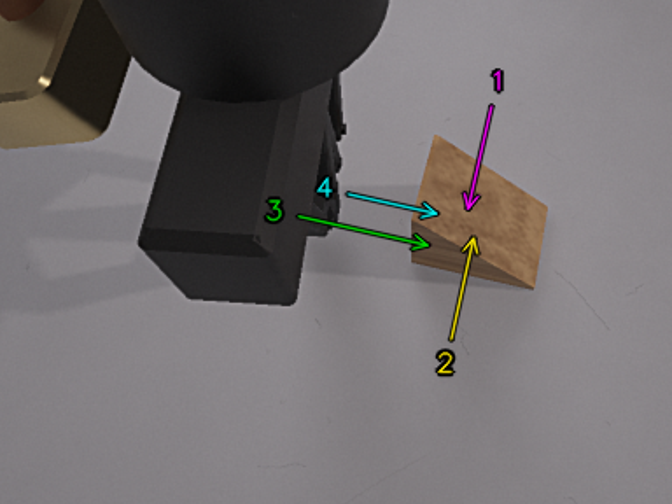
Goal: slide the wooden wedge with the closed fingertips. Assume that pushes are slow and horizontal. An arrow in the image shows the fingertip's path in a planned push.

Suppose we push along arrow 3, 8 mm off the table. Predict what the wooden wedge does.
It slides, and turns counterclockwise by about 10° (seen from above).
